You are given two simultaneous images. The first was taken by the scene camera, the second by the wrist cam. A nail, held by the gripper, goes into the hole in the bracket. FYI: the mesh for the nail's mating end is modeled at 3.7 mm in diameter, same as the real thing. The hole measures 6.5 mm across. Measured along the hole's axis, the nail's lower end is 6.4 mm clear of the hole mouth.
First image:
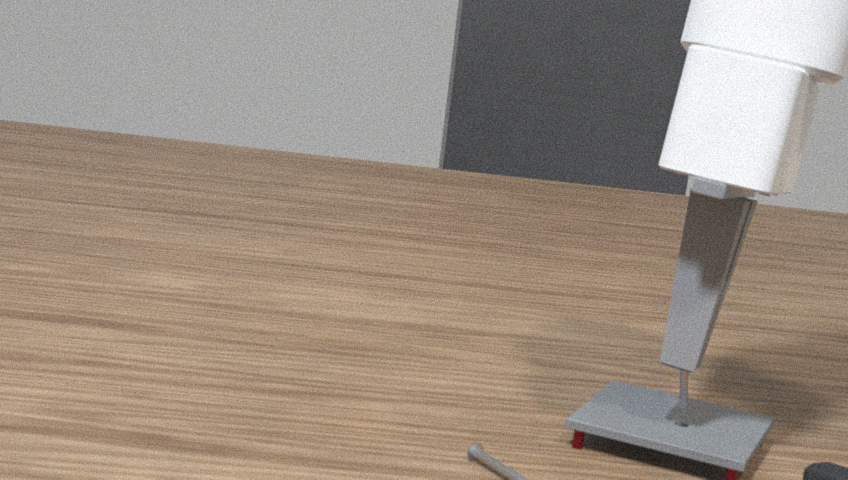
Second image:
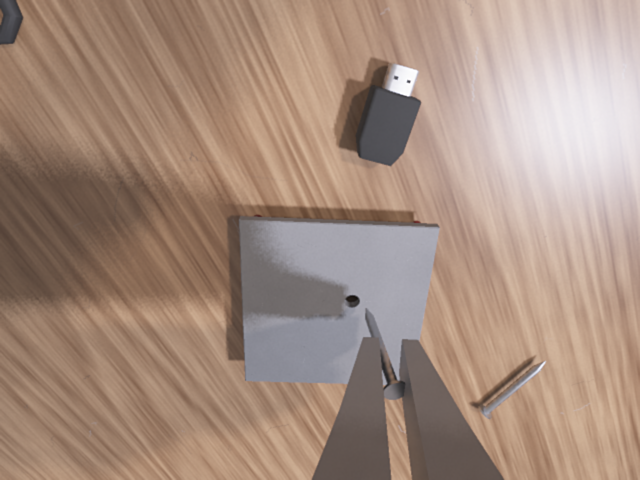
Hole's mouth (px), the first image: [681, 424]
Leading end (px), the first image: [683, 414]
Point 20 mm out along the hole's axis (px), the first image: [688, 382]
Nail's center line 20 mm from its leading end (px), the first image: [684, 373]
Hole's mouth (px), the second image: [352, 301]
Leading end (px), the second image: [366, 308]
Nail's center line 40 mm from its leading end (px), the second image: [394, 389]
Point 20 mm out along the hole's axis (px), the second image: [356, 330]
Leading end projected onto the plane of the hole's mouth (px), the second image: [364, 299]
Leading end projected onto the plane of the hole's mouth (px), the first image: [681, 427]
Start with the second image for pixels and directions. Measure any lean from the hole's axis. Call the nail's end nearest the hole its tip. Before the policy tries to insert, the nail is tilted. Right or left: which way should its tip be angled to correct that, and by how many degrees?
Right, 6 degrees
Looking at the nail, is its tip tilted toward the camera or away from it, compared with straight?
toward
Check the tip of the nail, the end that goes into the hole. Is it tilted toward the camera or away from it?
Toward the camera
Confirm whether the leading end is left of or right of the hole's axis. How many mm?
Right, 5.1 mm
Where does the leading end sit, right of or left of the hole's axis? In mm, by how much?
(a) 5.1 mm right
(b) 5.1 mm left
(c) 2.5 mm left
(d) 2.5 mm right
a
